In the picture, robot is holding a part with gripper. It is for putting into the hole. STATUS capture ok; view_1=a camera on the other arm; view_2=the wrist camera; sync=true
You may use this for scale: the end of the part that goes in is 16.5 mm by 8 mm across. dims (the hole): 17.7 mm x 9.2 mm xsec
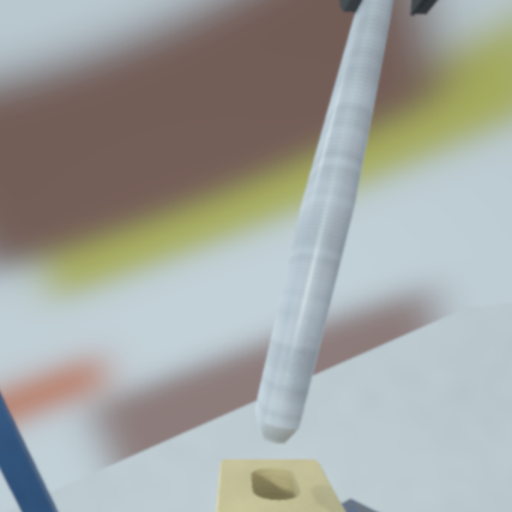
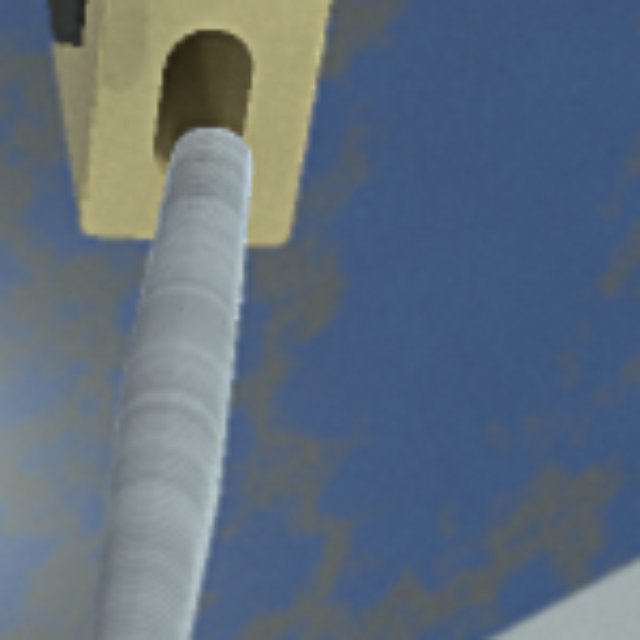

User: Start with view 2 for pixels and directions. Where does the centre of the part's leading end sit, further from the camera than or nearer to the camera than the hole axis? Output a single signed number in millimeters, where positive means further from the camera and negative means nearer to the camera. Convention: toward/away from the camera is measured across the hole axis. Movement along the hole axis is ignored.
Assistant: 4.5
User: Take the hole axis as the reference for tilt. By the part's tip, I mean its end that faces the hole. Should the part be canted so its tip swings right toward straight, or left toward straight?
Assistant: Left
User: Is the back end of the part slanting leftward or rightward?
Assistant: It slants leftward.
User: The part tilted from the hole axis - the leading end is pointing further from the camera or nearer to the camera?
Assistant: Further
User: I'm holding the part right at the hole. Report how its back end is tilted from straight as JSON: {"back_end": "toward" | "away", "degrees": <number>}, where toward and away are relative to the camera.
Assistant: {"back_end": "toward", "degrees": 5}
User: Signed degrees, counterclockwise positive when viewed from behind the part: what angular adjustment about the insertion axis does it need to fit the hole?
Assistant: -3
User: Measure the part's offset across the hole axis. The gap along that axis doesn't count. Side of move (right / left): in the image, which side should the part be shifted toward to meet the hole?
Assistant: Right
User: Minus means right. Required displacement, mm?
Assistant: -1.6 mm
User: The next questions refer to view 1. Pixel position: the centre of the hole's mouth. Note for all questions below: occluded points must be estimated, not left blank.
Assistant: (274, 482)
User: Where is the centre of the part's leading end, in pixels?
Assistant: (271, 436)
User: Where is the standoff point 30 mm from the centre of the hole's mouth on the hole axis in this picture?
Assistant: (277, 329)
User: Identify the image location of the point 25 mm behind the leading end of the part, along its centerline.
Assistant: (300, 314)
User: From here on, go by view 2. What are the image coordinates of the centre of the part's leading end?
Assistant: (210, 187)
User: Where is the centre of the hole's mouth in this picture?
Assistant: (202, 109)
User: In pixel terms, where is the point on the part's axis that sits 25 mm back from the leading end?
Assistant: (190, 311)
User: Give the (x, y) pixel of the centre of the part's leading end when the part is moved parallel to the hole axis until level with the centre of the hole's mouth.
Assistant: (199, 151)
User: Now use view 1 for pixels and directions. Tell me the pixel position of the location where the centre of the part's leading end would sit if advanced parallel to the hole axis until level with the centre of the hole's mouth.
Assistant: (271, 474)
